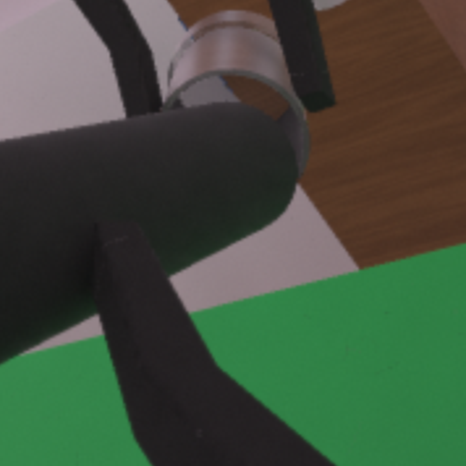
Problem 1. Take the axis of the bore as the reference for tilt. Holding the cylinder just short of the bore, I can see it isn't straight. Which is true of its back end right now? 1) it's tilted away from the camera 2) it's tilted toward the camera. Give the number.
2

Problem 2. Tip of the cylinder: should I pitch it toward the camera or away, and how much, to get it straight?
Toward, 8°

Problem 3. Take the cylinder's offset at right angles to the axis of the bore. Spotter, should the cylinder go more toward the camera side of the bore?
Yes

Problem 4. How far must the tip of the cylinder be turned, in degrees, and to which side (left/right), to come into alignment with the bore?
19 degrees, left

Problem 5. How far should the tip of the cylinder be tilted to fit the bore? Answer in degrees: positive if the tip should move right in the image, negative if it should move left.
-19°
